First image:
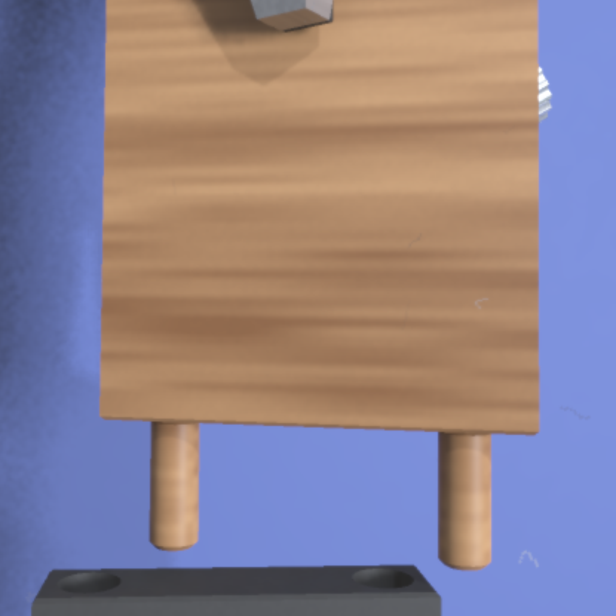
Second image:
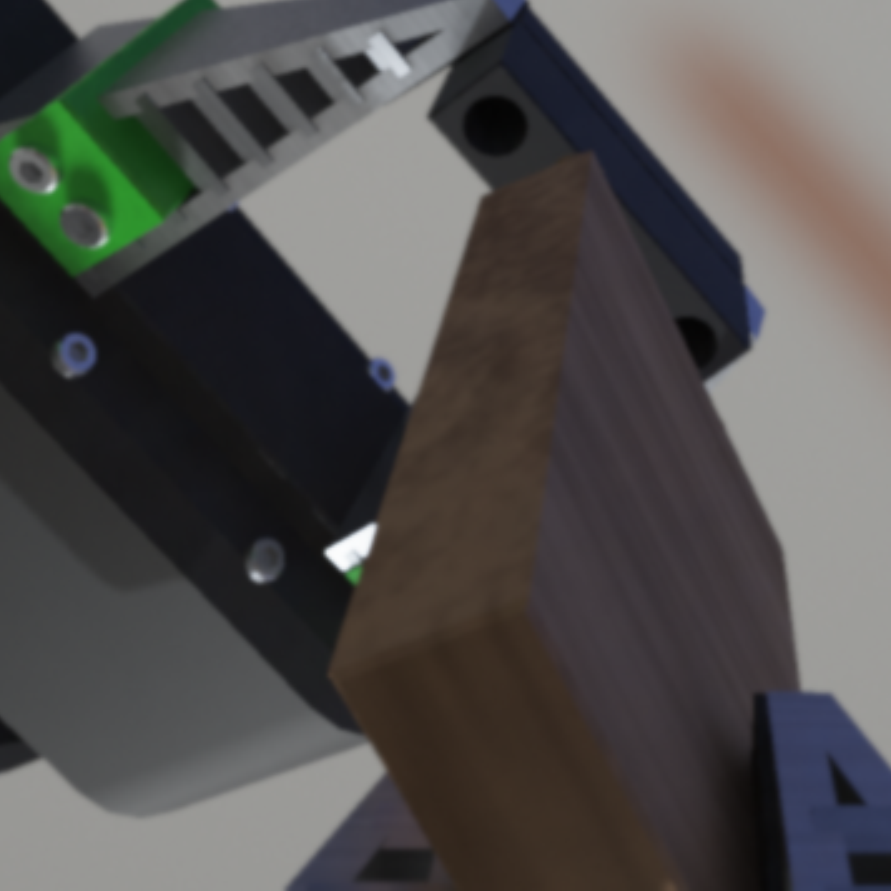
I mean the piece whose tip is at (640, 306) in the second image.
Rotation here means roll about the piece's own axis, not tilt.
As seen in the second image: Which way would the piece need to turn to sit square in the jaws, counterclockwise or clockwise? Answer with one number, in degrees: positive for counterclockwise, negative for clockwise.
-25
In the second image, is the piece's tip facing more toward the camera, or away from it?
away
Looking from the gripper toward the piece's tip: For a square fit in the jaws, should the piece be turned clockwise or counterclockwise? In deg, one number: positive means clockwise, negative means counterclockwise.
+25
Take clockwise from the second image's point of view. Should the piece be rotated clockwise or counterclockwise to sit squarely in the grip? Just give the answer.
clockwise
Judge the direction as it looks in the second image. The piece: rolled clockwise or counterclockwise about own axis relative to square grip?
counterclockwise
